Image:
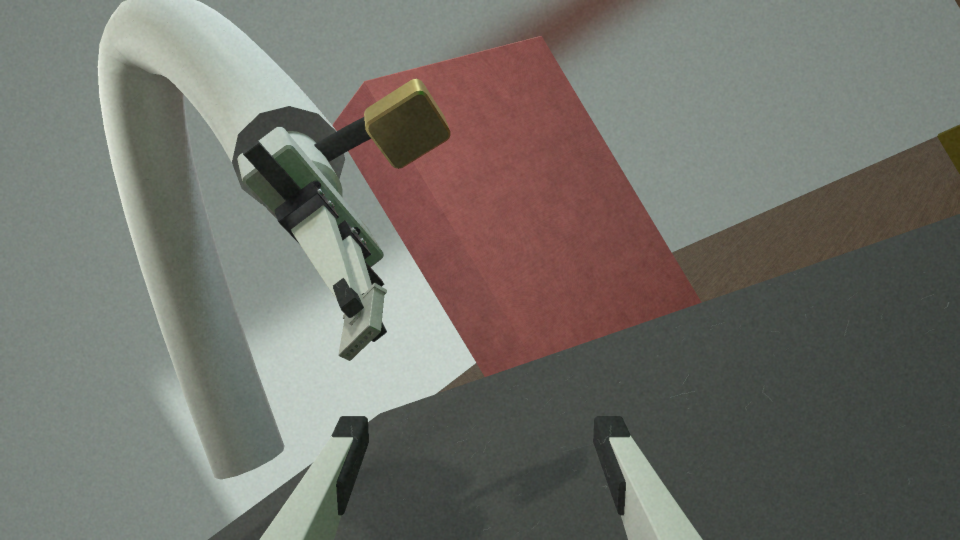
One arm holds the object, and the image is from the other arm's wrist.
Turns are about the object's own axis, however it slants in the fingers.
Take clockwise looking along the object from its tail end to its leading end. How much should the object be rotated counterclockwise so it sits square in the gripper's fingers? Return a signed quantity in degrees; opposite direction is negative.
20

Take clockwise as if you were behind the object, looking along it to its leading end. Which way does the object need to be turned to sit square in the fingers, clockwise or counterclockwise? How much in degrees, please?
20 deg counterclockwise

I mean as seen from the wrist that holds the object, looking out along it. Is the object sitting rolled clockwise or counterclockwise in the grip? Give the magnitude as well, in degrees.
20 deg clockwise

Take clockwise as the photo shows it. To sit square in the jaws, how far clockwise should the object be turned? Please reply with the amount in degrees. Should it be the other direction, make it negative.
20
